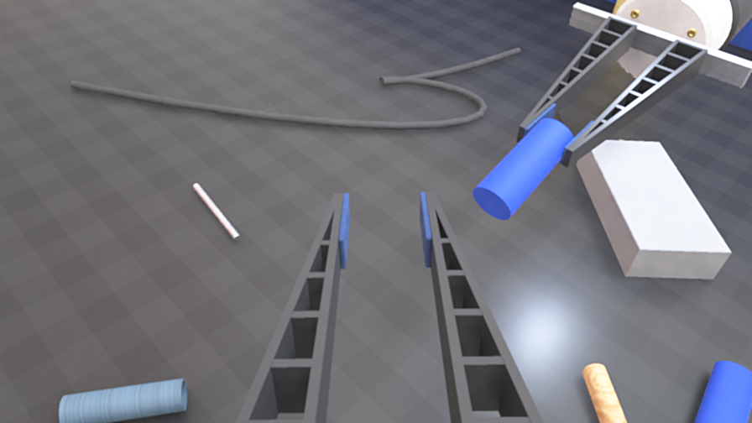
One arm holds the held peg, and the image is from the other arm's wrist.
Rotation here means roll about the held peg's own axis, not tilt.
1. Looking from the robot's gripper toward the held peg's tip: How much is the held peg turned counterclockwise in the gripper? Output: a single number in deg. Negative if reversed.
16
